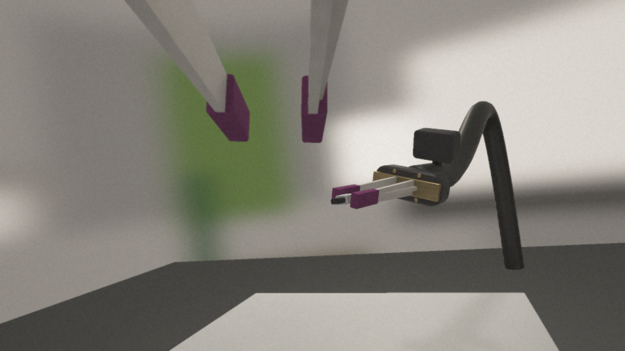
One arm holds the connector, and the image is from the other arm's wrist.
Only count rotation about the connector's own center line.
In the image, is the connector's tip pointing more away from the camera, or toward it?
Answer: toward
